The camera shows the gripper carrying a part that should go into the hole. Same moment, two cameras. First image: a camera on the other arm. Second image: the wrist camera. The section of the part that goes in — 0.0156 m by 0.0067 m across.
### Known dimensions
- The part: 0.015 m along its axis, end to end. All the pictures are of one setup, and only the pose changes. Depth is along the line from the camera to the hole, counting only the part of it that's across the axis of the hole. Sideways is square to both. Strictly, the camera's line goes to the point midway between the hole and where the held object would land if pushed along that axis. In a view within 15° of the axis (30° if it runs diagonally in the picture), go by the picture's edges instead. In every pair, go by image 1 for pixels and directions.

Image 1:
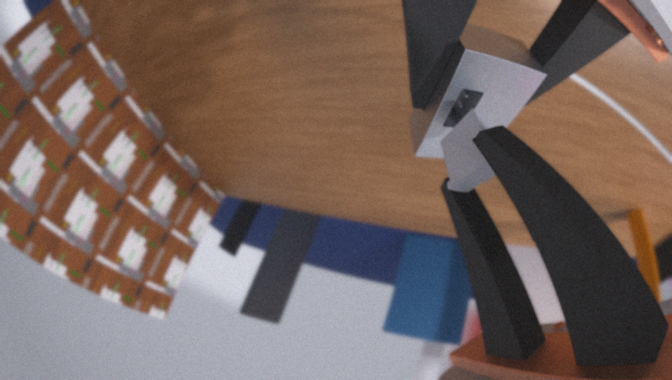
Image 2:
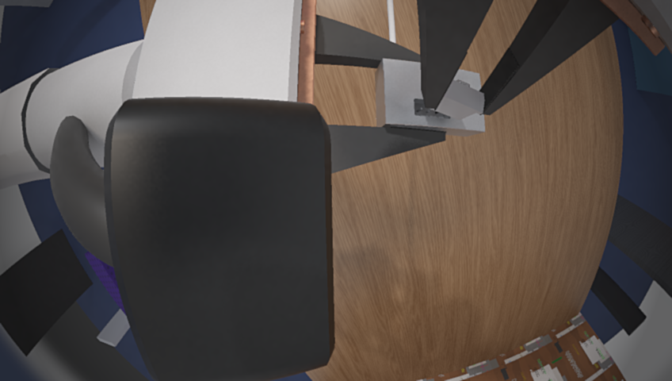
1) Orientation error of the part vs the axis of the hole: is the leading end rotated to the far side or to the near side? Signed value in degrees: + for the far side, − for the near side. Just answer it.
2
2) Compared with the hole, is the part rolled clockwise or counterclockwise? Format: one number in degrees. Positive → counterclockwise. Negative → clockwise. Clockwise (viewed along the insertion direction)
-16
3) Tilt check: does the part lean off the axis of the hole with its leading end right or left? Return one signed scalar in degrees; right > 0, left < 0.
-2
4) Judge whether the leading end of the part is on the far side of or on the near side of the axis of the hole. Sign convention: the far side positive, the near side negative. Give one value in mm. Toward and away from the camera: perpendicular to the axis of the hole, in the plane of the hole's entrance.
2.4
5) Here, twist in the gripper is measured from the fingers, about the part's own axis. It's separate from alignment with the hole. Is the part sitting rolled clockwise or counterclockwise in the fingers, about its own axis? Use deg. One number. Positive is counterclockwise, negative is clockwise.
-16
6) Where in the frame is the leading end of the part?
(463, 128)
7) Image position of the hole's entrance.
(462, 110)
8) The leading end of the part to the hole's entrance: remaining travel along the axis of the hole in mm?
4.5 mm

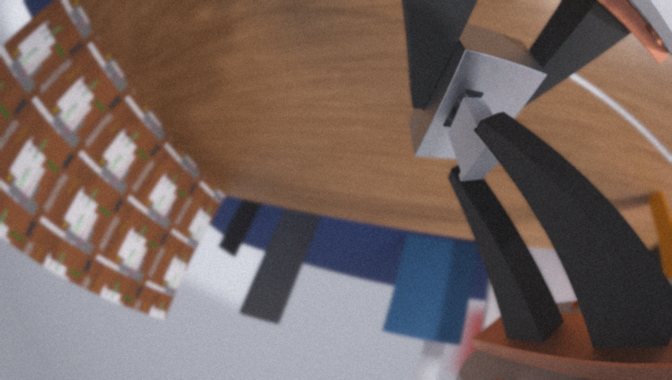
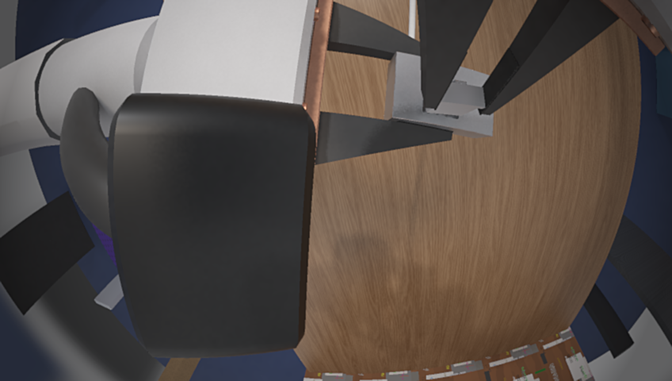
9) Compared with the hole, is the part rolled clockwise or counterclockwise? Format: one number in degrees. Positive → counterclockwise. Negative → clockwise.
6
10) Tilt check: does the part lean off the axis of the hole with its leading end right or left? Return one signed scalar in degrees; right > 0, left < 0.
-4
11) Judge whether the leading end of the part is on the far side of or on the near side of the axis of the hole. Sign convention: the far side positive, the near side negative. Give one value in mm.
0.0
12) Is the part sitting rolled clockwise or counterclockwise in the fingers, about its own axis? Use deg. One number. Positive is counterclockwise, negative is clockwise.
0
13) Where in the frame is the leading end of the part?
(464, 116)
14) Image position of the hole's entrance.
(462, 110)
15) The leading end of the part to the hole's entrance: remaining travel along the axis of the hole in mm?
2.4 mm

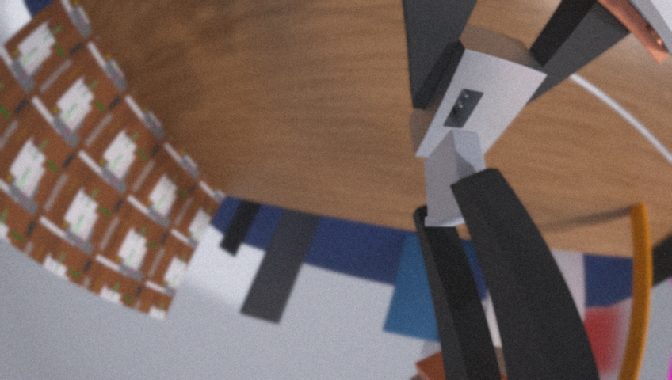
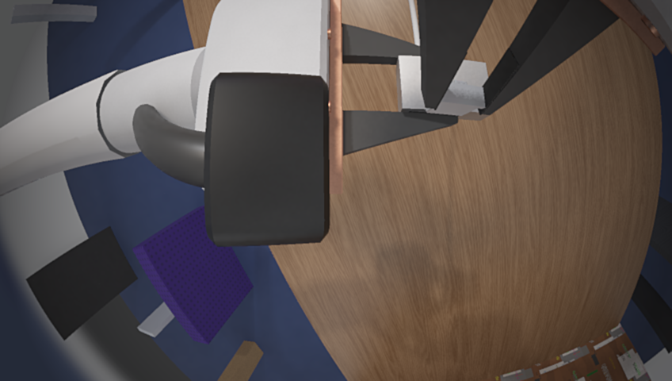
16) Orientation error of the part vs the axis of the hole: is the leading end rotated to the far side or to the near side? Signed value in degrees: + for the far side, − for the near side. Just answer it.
-6
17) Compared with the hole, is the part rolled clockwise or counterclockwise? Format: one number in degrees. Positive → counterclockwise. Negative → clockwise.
0
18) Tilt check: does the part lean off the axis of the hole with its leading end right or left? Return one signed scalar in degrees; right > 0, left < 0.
6
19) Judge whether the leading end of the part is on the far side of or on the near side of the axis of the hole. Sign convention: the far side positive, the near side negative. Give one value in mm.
-10.7
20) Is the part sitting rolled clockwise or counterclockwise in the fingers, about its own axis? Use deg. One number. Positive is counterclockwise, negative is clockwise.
0
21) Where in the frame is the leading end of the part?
(449, 148)
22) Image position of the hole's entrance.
(462, 110)
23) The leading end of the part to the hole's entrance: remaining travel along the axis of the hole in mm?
17.6 mm

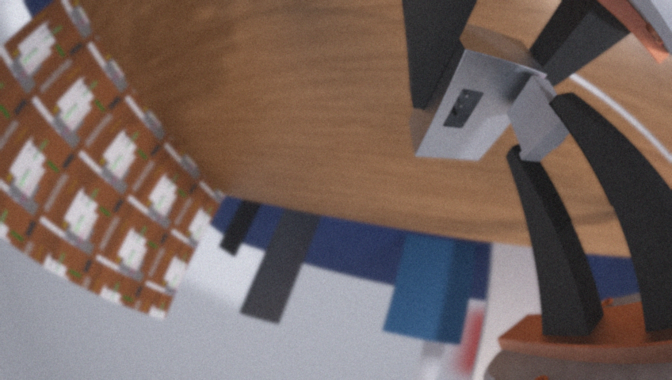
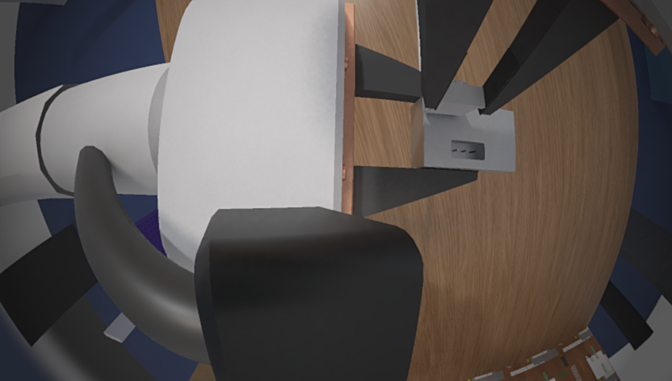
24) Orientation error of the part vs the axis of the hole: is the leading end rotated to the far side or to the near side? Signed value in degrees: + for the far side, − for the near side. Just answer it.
0
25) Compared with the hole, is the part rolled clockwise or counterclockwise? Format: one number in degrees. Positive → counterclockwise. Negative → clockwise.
2
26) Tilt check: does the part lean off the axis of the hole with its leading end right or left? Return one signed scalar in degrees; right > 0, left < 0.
0
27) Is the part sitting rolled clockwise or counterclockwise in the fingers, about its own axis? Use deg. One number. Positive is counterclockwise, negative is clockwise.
0
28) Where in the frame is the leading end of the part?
(526, 96)
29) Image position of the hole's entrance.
(462, 110)
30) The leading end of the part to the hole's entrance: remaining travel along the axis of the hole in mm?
1.7 mm

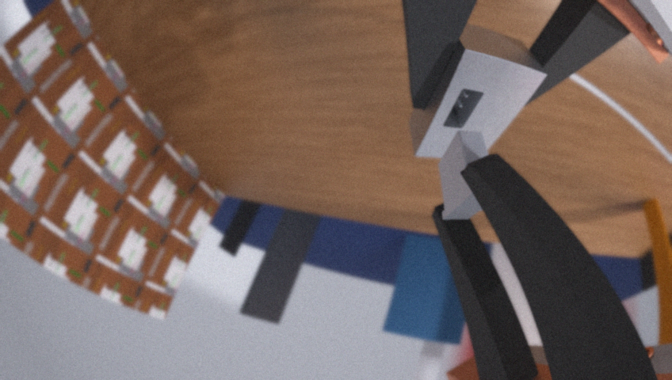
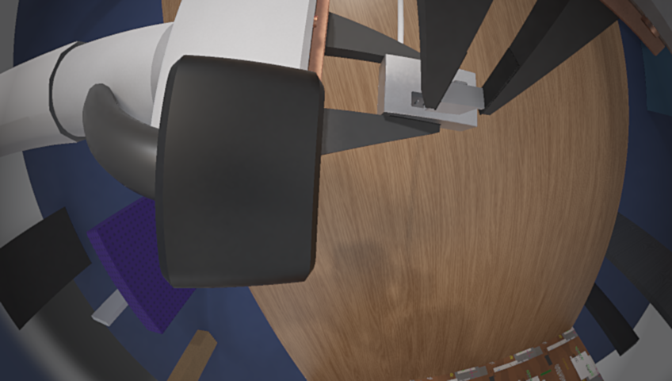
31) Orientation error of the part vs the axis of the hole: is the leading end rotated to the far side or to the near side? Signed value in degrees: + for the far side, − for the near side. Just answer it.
-1
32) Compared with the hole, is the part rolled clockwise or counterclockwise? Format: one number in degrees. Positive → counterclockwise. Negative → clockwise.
4
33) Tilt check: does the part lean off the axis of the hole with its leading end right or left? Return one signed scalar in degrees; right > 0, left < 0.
2
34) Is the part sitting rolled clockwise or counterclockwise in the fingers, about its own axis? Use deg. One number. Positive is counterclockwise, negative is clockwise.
0
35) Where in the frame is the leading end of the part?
(458, 149)
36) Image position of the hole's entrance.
(462, 110)
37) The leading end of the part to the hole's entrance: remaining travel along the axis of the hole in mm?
13.5 mm
